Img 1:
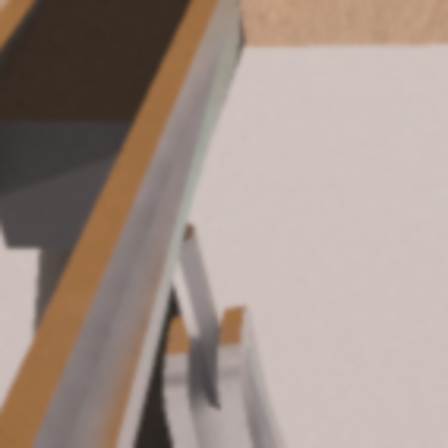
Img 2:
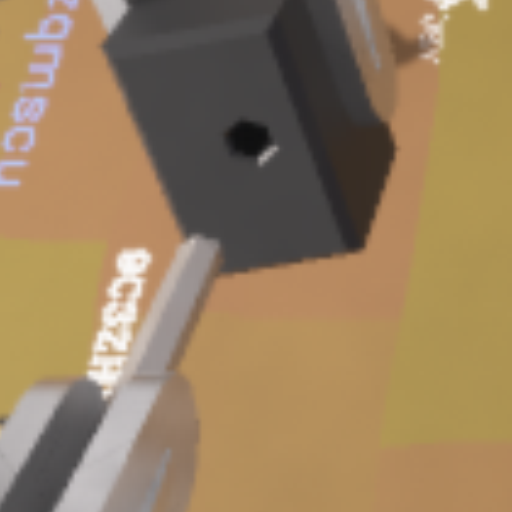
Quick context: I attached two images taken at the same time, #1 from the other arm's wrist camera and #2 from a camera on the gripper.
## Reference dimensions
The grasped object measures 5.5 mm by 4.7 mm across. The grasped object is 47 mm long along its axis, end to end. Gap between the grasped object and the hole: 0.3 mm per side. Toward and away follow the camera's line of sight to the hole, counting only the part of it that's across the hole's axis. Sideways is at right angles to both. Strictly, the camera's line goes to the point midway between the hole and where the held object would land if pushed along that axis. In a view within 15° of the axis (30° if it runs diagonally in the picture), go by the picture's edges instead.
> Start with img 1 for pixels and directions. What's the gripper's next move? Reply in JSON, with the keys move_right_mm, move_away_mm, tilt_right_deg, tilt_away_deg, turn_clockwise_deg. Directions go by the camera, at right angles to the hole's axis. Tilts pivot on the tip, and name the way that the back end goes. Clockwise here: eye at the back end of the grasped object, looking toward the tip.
{"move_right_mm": -0.6, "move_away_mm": -1.1, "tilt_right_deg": -1, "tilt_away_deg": 1, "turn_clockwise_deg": -10}
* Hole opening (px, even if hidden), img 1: (155, 151)
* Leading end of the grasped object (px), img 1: (178, 234)
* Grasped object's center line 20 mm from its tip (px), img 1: (198, 307)
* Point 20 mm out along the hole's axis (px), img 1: (174, 234)
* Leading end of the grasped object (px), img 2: (202, 251)
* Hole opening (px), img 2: (250, 141)
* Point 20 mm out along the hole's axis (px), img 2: (204, 234)
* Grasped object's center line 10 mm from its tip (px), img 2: (178, 306)
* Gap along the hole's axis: 21.7 mm
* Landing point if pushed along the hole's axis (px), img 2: (252, 149)
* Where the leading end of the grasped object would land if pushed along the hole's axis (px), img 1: (158, 144)
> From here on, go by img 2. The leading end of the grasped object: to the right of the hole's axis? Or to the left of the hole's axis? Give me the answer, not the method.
Right
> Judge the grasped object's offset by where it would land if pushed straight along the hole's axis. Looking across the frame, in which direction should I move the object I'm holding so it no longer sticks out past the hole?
To the left.
